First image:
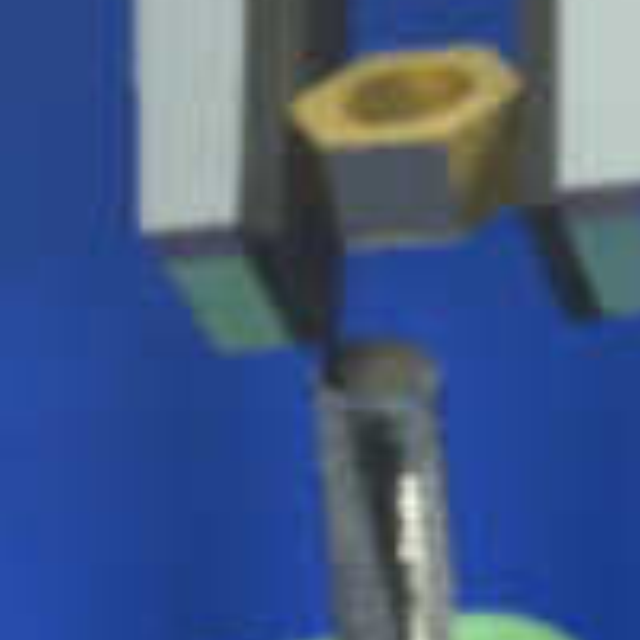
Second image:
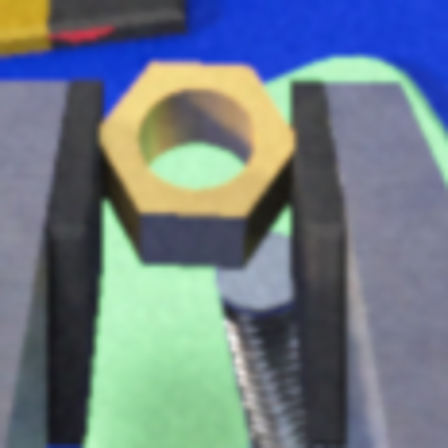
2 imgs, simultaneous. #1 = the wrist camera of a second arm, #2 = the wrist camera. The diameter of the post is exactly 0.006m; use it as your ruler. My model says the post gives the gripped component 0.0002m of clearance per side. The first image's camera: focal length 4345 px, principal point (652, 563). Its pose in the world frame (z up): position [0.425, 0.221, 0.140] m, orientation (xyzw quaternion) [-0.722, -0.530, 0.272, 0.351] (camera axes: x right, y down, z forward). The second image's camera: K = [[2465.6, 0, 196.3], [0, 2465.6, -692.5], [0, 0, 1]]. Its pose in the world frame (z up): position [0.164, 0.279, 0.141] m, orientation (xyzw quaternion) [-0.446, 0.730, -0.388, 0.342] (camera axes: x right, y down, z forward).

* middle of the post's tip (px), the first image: (375, 369)
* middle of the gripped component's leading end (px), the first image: (426, 198)
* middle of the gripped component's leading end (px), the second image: (197, 194)
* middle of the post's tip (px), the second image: (263, 269)
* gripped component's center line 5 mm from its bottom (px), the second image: (197, 138)
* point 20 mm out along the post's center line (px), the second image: (212, 14)
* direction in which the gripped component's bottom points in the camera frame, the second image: [0.00, 0.82, 0.57]
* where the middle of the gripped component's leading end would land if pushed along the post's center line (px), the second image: (219, 297)
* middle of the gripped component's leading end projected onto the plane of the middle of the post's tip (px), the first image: (436, 350)

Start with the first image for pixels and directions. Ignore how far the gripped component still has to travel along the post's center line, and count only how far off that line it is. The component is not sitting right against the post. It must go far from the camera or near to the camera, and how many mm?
Near to the camera, by 1 mm.

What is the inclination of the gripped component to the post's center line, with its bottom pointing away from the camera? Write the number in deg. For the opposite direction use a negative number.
-8

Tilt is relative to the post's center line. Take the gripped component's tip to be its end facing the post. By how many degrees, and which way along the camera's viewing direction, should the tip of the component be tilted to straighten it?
8° away from the camera

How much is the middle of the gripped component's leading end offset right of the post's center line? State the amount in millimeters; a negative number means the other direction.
3

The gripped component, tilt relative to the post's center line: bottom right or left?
right

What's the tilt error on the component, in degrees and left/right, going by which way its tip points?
7° right
